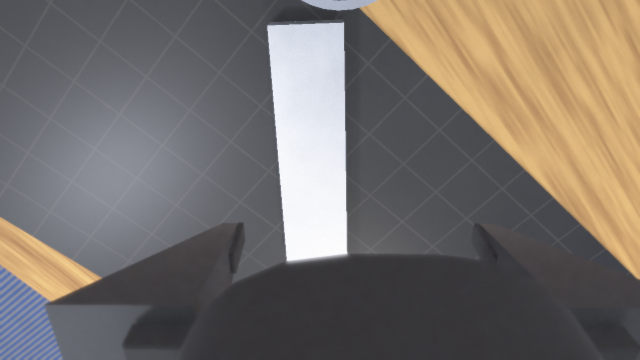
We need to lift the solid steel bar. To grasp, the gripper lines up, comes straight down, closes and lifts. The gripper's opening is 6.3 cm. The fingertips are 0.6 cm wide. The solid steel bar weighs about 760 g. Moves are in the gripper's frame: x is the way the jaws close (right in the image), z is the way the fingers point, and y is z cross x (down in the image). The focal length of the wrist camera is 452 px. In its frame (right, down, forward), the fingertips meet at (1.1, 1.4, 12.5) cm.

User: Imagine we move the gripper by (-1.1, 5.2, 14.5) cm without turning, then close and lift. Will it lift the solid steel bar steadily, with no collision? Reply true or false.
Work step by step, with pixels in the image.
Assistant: Open fingertips: (270, 173) and (372, 174)
Their height above the table: 1.7 cm
Way in: clear.
Between the pads: nothing. They close 0.3 cm short of it.
Answer: false
